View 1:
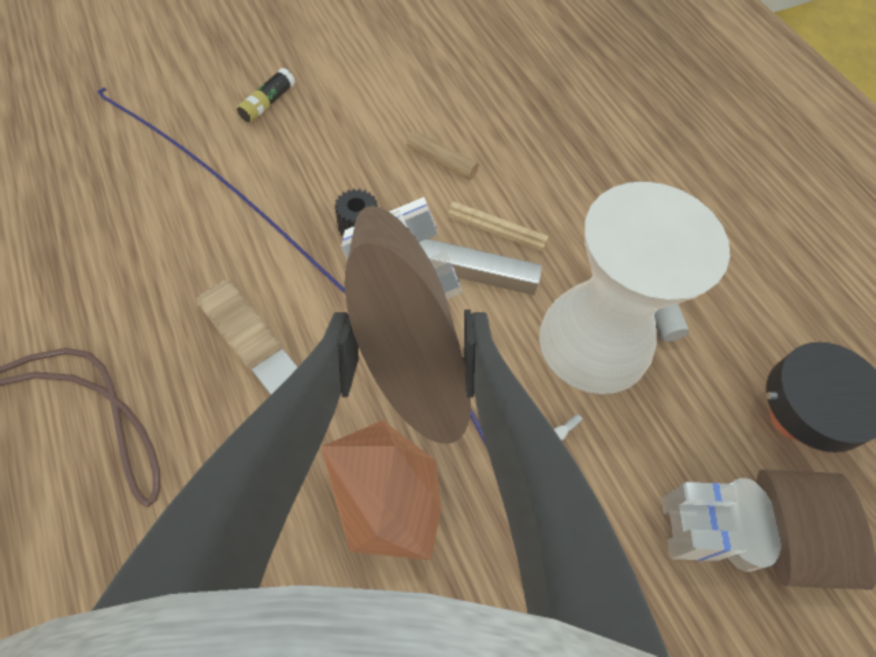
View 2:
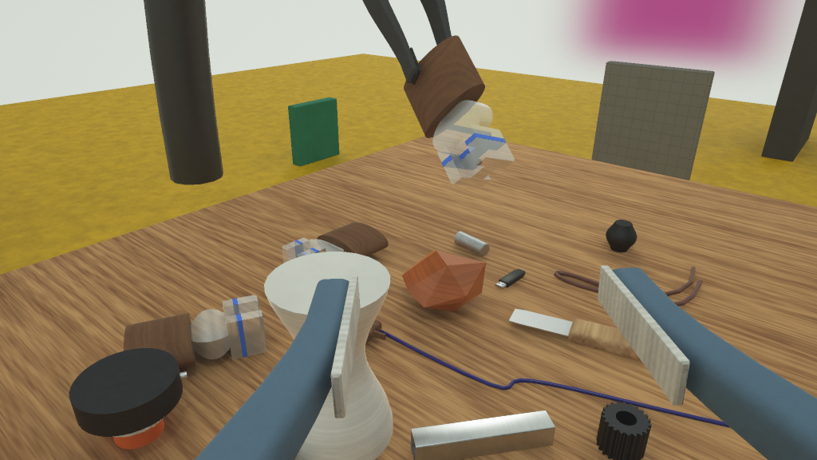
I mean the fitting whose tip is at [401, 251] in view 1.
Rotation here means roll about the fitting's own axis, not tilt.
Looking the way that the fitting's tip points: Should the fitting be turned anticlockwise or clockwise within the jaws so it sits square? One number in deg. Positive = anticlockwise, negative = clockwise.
-22
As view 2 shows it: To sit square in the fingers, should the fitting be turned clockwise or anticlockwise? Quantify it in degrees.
anticlockwise, 22°
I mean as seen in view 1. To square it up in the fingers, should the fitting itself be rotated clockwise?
yes
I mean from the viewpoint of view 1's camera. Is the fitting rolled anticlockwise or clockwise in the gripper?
anticlockwise
